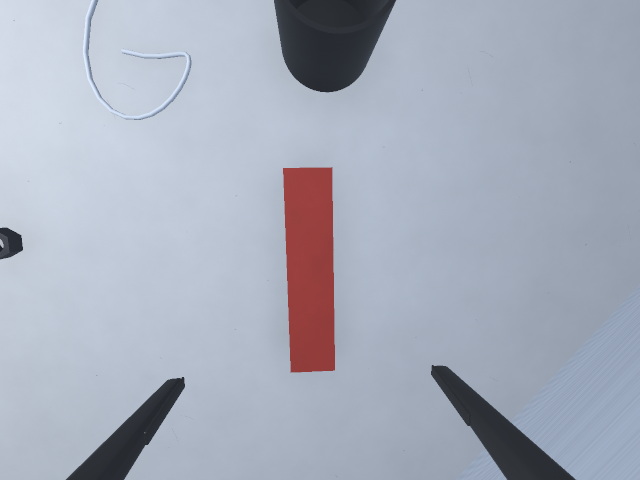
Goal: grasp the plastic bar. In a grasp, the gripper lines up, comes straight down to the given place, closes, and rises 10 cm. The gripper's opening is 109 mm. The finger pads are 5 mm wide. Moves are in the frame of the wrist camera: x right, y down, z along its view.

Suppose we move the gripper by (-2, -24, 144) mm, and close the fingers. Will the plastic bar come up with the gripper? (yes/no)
no
